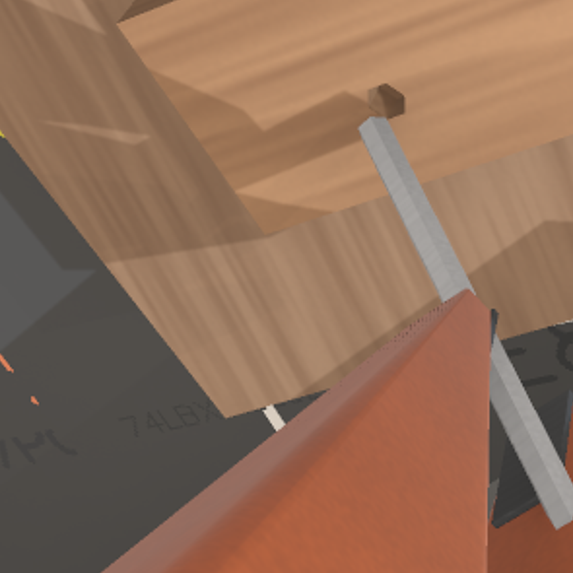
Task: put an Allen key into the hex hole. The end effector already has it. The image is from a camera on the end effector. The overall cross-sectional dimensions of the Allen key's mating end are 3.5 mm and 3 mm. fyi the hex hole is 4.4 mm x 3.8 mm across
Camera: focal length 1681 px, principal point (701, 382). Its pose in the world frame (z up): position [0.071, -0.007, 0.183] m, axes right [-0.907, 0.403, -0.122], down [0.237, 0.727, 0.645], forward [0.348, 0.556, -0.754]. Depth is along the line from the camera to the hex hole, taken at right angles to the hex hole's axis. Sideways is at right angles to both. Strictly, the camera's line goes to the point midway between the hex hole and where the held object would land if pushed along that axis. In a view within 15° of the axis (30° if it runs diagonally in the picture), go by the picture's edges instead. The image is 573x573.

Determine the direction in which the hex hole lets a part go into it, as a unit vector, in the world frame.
[0.00, 0.00, -1.00]
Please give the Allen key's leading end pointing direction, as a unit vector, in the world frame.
[0.41, -0.40, -0.82]
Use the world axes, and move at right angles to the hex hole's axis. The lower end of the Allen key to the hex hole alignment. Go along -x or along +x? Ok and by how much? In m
0.002 m -x
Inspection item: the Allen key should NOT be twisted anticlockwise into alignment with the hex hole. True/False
True
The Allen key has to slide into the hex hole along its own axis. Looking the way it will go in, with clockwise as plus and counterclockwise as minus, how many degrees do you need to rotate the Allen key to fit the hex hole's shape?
+13°
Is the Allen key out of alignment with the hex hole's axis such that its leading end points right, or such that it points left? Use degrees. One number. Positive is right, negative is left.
-34
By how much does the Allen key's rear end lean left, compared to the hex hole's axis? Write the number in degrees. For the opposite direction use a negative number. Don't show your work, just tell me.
-34
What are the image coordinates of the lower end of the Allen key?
(373, 127)
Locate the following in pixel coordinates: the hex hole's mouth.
(386, 101)
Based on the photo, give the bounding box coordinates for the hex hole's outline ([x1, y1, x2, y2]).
[368, 84, 404, 118]
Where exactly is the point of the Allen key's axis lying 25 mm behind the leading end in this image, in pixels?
(456, 294)
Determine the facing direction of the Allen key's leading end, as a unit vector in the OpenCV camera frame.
[-0.43, -0.72, 0.54]
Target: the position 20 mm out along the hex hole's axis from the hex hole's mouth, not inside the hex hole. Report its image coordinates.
(330, 211)
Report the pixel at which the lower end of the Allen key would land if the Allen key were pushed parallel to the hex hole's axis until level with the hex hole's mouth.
(375, 122)
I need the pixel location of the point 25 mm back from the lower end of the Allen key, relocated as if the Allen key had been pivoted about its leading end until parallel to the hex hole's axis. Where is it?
(301, 270)
